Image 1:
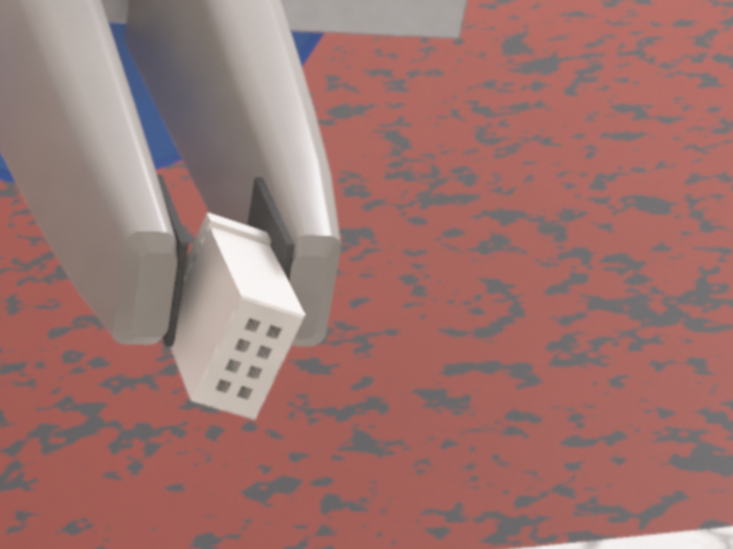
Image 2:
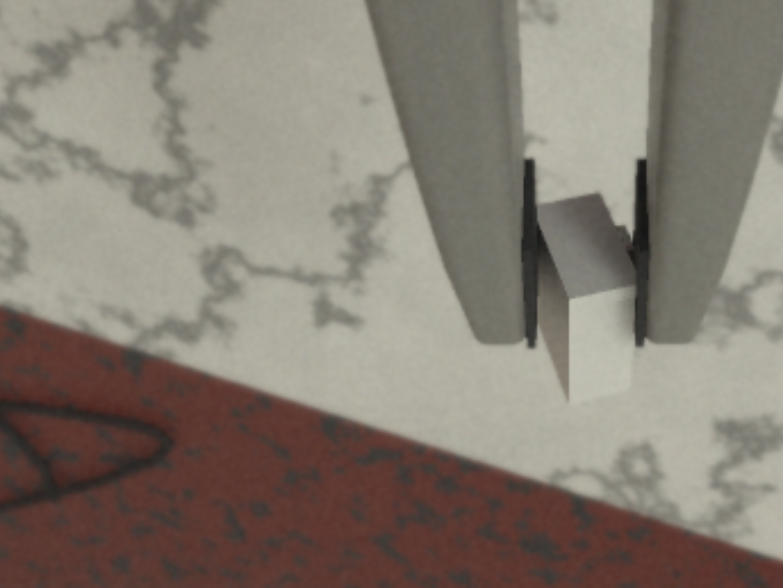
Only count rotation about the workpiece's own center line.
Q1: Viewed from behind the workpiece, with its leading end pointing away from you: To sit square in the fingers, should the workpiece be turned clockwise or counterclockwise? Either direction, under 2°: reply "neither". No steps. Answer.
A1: Clockwise
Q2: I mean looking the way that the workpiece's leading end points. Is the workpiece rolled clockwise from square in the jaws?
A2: No
